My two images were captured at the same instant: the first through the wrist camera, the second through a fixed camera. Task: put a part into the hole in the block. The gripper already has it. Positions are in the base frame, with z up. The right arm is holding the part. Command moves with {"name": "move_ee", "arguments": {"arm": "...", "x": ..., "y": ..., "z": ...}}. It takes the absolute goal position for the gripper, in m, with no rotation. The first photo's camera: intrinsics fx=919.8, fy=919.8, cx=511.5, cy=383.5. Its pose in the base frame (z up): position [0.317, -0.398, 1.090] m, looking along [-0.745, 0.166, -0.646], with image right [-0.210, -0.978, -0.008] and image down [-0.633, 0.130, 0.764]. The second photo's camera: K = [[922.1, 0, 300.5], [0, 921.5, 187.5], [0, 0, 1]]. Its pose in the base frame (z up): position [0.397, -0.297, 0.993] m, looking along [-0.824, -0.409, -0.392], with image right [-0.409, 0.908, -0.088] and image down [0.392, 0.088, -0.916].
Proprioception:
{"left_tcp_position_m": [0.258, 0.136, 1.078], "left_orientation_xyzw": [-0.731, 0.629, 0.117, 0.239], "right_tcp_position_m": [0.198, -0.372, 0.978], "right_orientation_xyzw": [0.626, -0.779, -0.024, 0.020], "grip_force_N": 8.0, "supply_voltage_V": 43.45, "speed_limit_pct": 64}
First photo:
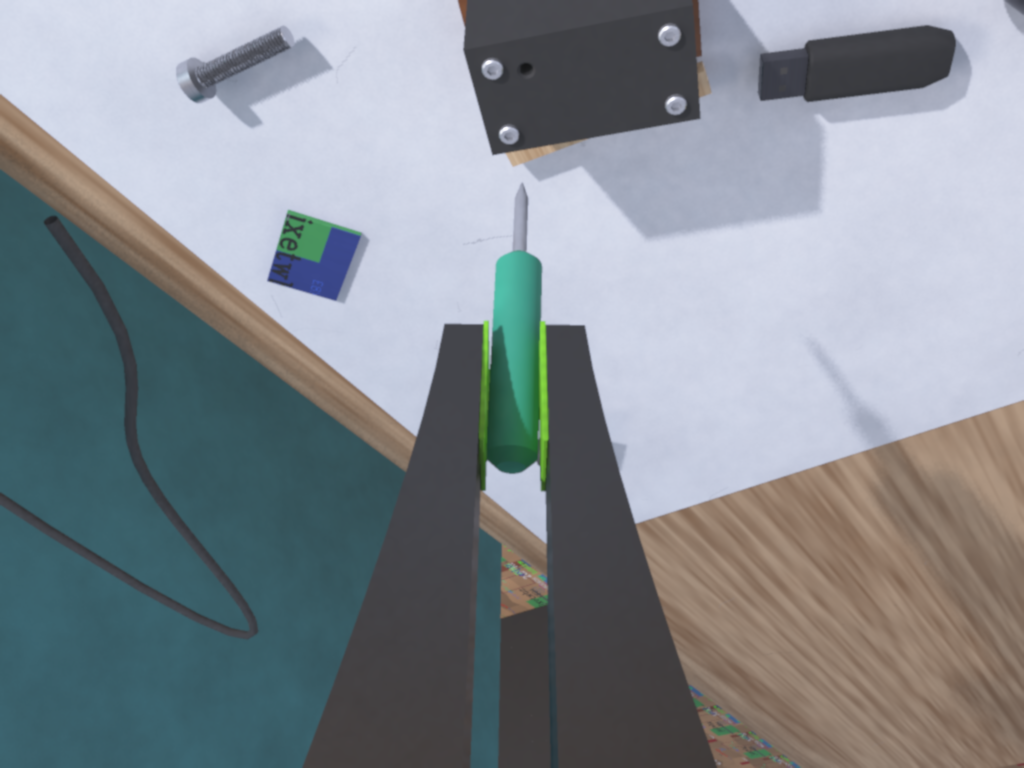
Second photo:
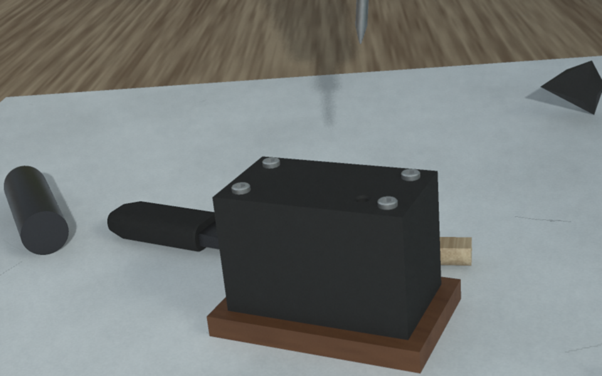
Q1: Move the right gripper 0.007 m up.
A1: {"name": "move_ee", "arguments": {"arm": "right", "x": 0.198, "y": -0.372, "z": 0.985}}

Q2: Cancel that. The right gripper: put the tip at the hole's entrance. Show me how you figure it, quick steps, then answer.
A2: Now at [0.198, -0.372, 0.978]
Move by [0.002, -0.001, -0.038]
x: 0.198 + 0.002 = 0.200
y: -0.372 - 0.001 = -0.373
z: 0.978 - 0.038 = 0.940
Answer: {"name": "move_ee", "arguments": {"arm": "right", "x": 0.200, "y": -0.373, "z": 0.940}}
